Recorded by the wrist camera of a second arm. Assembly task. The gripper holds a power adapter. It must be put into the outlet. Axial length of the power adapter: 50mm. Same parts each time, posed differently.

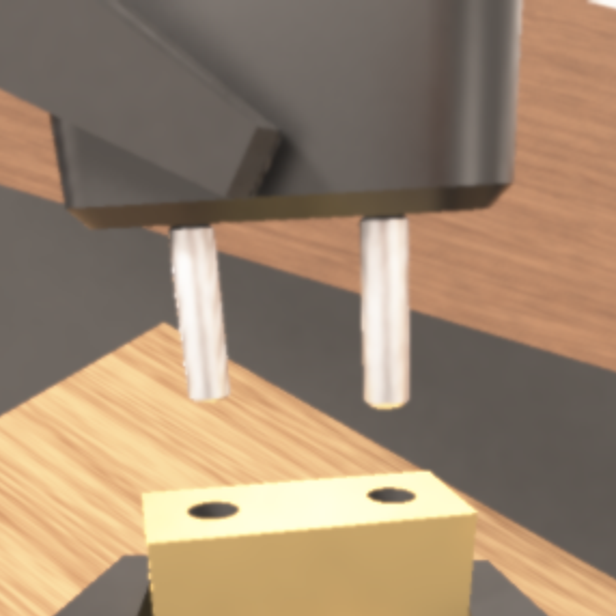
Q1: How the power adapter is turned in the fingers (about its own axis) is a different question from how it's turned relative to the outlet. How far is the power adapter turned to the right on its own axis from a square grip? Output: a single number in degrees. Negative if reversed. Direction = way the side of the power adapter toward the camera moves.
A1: 0
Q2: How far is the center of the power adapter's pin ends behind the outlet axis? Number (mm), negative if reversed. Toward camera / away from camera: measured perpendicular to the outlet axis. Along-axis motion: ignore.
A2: 1.9
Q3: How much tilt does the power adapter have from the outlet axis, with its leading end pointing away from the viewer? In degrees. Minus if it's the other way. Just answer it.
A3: 1

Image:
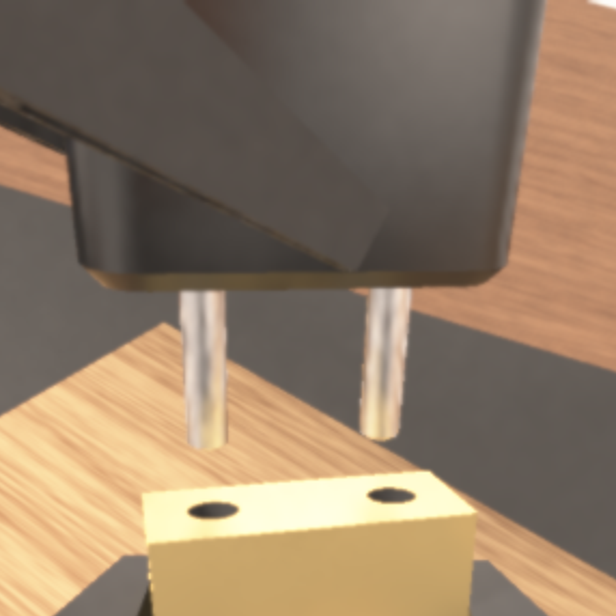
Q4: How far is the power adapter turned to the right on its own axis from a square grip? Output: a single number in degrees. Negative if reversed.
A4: -3
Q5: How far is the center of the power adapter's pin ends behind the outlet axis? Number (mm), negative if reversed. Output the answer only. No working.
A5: 6.1
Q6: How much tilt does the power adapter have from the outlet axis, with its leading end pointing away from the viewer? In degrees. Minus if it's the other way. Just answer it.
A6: 6

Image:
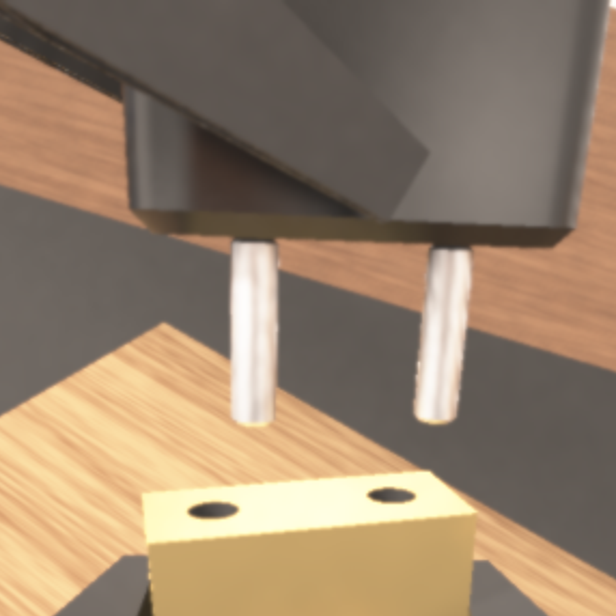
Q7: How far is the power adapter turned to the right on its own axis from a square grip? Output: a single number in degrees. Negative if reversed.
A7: 10
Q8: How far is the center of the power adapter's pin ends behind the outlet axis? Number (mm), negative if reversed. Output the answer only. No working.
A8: 1.4
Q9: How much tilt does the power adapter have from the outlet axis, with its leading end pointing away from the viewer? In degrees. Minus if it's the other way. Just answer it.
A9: -1

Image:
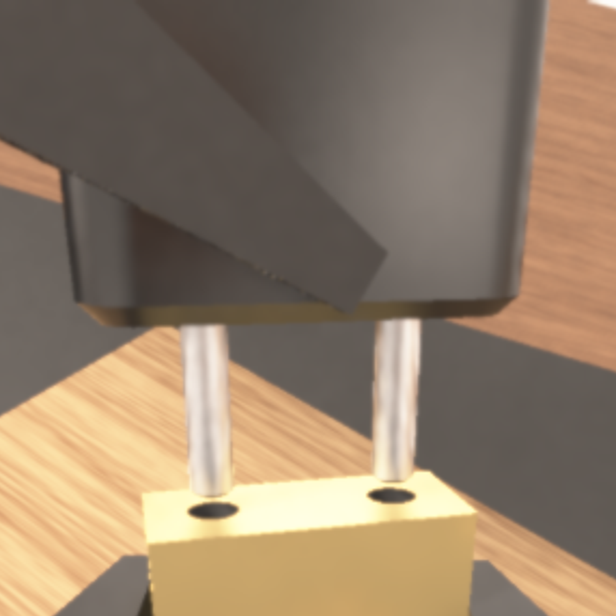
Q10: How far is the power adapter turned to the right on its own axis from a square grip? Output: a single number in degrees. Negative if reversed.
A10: 0
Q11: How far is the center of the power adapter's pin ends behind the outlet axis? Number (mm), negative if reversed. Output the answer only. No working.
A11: 0.0
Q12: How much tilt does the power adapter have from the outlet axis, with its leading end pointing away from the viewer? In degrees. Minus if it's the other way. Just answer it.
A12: 0

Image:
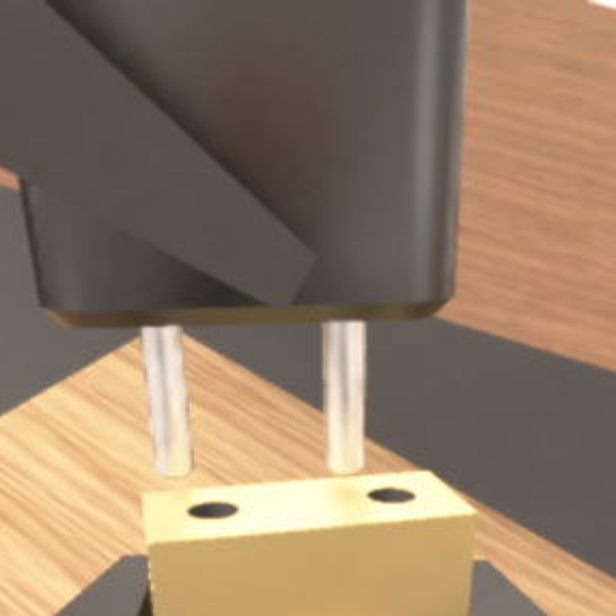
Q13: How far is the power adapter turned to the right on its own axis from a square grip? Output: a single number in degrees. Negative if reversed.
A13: -12
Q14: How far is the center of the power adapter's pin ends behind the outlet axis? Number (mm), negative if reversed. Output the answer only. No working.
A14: 7.6
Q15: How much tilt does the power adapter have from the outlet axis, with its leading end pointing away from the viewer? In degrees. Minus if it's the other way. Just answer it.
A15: 2

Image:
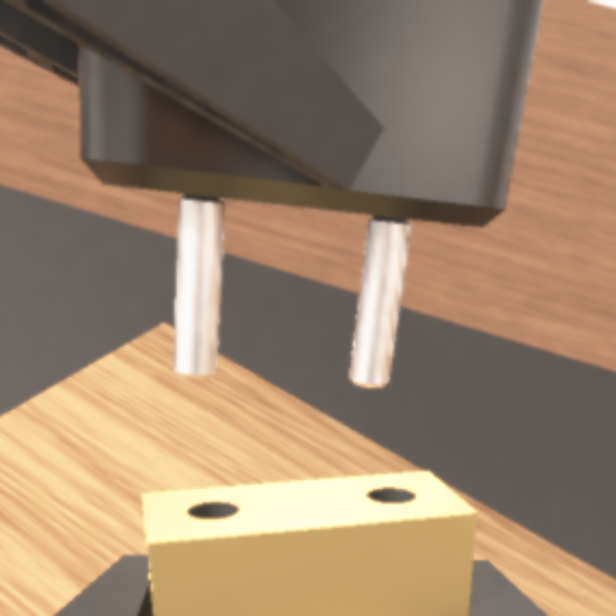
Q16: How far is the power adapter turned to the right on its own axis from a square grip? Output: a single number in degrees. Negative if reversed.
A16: 0
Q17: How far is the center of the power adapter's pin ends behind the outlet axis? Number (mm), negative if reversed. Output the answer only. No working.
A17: 7.5

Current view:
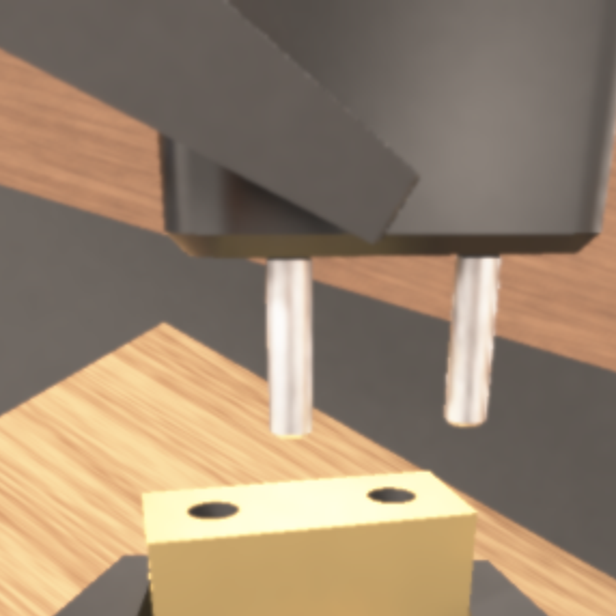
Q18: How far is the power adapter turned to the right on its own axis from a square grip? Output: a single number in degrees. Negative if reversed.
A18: 24
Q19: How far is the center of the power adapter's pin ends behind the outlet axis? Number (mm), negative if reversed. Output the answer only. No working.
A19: 2.9
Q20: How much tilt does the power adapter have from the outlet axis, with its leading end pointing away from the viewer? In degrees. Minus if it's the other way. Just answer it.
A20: 0

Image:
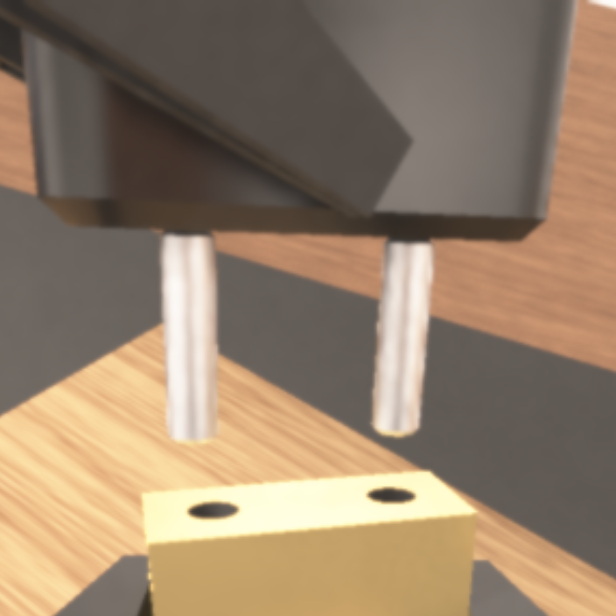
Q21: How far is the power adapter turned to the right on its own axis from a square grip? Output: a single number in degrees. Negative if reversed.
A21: 0
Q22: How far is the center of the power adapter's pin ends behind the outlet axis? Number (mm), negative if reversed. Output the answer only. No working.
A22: -7.0
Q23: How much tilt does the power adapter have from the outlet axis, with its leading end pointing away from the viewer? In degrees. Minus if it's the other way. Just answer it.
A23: -1
